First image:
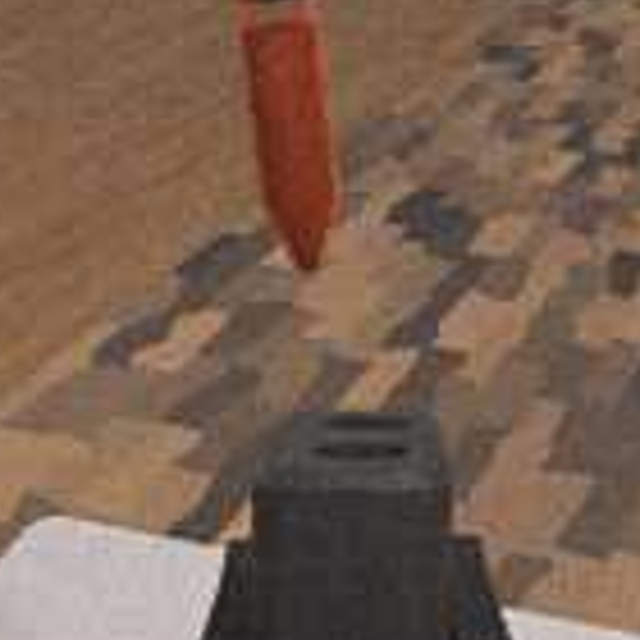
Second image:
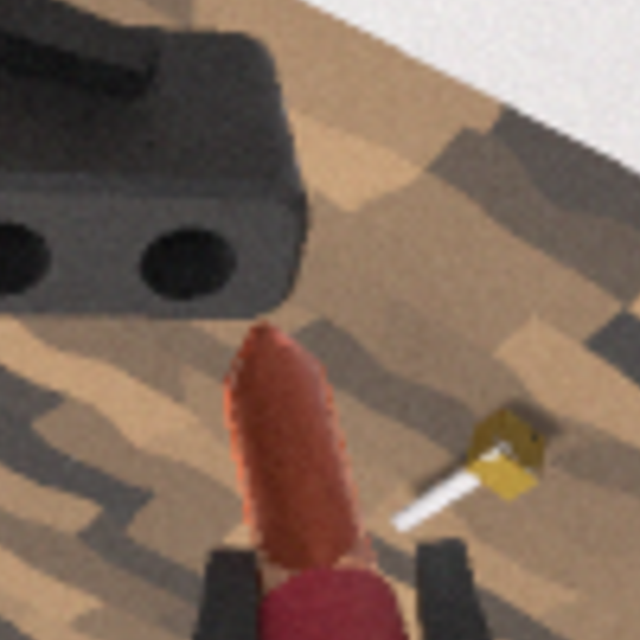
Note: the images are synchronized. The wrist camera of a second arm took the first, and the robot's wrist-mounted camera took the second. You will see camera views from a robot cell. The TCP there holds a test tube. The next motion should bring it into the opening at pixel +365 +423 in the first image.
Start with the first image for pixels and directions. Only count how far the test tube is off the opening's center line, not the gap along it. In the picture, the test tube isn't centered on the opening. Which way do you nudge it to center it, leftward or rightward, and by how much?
Rightward, 6.7 mm
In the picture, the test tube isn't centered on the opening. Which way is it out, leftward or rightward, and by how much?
Leftward, 6.7 mm
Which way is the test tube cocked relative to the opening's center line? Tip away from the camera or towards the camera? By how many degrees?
away, 1°
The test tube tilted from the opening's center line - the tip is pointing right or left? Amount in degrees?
right, 7°
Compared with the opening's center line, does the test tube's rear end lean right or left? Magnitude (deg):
left, 7°
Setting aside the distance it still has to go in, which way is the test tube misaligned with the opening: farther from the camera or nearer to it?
Farther
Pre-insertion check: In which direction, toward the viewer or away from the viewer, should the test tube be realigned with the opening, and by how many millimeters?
Toward the viewer, 4.8 mm
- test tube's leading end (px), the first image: (310, 278)
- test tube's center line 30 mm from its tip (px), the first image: (277, 24)
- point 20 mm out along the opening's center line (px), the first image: (366, 254)
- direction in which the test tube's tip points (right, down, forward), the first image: [0.12, 0.98, 0.15]
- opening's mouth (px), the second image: (187, 264)
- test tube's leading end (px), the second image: (261, 330)
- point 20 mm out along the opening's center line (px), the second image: (210, 400)
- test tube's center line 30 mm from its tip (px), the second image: (310, 540)
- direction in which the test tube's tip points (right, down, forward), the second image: [-0.16, -0.62, 0.77]
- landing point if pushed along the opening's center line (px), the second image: (239, 216)
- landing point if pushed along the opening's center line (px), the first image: (310, 417)
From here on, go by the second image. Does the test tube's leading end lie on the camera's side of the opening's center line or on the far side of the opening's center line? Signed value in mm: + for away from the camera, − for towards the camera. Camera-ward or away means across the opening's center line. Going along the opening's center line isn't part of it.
-5.5
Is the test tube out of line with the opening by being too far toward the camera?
Yes
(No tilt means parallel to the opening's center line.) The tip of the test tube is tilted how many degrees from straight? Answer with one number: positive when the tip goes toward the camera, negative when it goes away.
-7°
